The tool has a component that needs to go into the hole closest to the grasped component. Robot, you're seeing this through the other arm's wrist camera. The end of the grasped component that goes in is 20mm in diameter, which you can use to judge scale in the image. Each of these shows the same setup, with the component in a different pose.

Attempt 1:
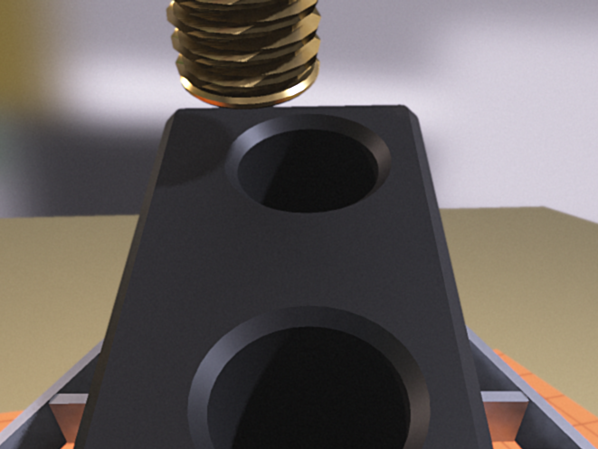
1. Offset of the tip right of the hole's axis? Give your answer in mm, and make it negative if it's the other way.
-8
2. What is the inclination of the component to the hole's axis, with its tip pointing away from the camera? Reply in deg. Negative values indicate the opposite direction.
-1
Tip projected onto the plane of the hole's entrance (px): [255, 139]

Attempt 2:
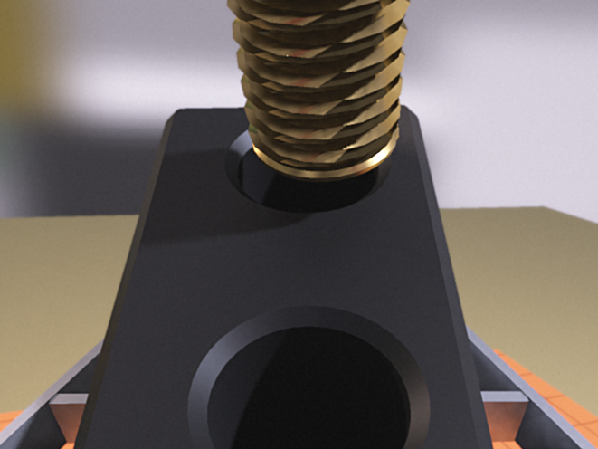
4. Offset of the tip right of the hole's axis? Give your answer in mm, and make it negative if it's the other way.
2
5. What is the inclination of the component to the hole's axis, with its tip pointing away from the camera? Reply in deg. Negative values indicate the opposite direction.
2
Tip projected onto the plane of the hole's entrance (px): [323, 177]

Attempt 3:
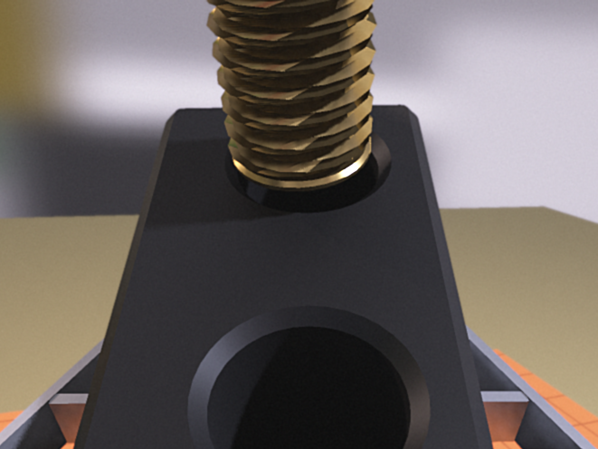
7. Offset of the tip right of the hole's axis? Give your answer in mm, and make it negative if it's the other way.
-1
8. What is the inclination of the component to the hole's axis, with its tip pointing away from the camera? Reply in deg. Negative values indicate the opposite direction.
-3
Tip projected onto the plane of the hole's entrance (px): [301, 170]

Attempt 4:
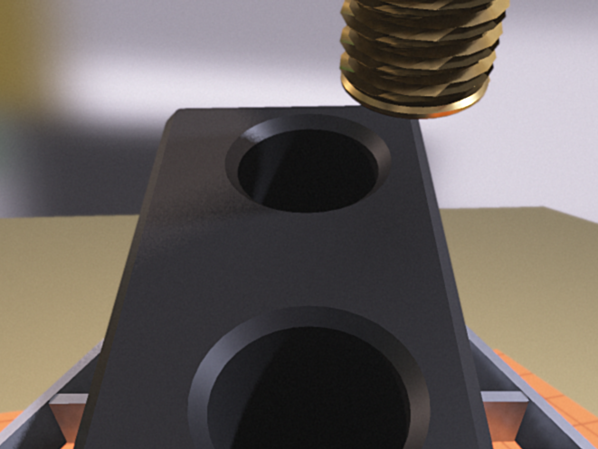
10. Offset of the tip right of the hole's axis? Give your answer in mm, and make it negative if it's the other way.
14
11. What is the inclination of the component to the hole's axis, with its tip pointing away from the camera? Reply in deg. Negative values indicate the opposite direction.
0
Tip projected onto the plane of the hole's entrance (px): [402, 154]
